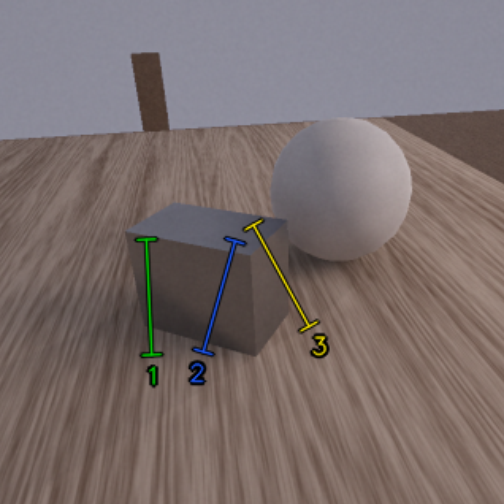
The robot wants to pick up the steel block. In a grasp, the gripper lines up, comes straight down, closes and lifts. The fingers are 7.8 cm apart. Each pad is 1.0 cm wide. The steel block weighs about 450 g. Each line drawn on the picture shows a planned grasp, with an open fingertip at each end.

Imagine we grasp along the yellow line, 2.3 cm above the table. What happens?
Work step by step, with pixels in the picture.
Open fingertips: (253, 225) and (309, 326)
Way in: clear.
The fingers overlap it by 1.7 cm from their tips.
They meet a corner or a slope.
That's too steep for friction to hold.
Answer: It slips out as the fingers close.
